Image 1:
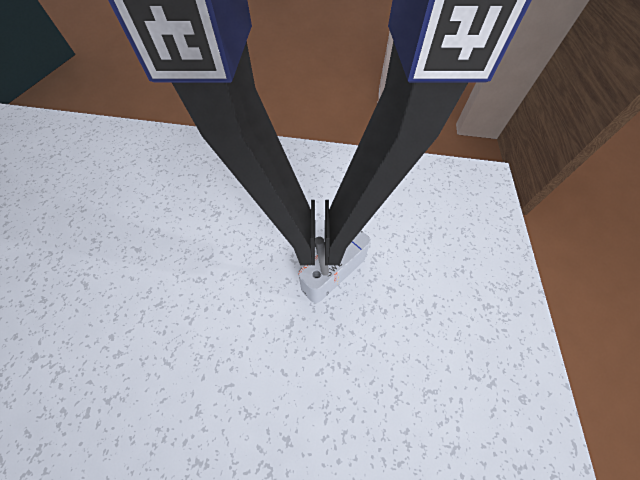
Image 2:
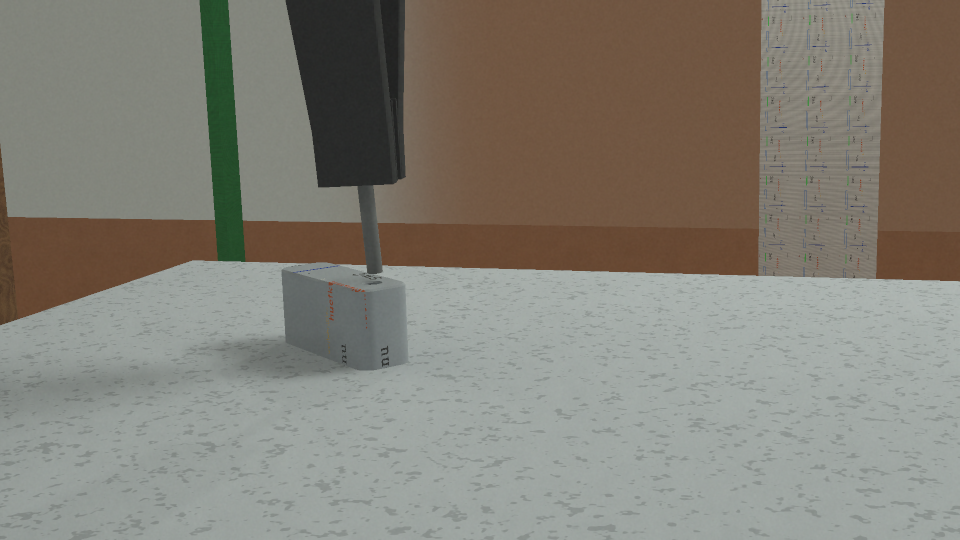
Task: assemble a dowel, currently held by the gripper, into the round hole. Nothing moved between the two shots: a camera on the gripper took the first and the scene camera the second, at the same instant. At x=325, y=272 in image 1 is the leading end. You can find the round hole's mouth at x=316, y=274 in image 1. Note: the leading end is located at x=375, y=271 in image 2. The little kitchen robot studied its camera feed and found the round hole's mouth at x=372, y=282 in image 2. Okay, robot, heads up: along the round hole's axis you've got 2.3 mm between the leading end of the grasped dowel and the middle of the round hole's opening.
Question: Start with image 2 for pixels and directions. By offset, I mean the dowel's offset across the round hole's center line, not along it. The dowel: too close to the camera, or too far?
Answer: Too far
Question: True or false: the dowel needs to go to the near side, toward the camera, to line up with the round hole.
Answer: True
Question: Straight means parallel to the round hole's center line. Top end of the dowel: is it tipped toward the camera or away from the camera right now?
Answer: toward
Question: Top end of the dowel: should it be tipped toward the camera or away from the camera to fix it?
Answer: away
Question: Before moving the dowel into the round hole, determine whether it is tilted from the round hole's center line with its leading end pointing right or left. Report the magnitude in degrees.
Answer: right, 4 degrees
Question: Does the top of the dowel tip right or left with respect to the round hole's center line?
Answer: left
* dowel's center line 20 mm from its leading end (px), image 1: x=321, y=254
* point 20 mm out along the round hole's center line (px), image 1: x=316, y=258
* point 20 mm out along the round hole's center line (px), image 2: x=369, y=215
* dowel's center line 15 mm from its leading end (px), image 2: x=369, y=223
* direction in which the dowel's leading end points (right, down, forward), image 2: [0.08, 0.96, 0.28]
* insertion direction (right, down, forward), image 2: [0.03, 0.98, 0.18]
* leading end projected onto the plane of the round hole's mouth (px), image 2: x=375, y=279
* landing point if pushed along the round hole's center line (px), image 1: x=325, y=273
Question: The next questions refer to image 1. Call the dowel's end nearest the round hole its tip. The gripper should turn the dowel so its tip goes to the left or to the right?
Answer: So the tip goes to the left.
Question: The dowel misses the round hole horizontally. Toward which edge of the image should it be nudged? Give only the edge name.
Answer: left
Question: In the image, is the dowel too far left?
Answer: No
